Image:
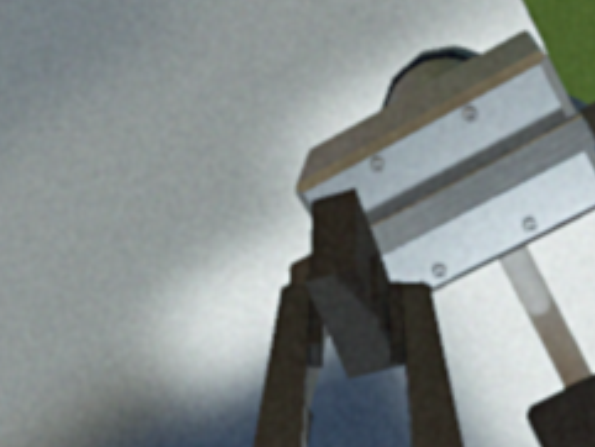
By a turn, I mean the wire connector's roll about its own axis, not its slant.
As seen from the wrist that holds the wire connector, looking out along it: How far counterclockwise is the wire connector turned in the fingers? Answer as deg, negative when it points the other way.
17
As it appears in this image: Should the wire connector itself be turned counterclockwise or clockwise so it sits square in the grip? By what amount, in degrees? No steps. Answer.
Clockwise, 17°
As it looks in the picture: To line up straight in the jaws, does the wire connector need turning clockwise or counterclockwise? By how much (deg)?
Clockwise, 17°
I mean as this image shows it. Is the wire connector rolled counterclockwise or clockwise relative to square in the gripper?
Counterclockwise
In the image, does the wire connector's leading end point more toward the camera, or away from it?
Away
